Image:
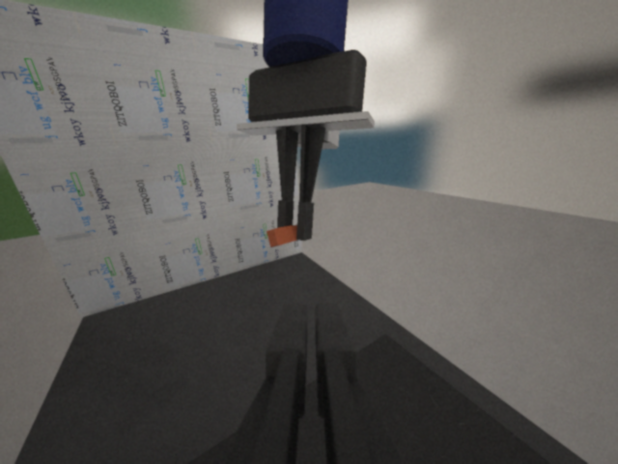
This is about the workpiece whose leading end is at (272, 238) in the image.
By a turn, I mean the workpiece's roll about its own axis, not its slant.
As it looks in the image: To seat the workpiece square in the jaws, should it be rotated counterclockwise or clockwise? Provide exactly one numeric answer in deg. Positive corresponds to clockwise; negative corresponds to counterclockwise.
20
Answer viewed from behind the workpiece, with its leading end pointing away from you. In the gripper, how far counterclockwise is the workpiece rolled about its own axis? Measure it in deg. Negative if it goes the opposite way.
-20
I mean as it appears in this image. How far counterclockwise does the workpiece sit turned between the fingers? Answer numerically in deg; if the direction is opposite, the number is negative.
20
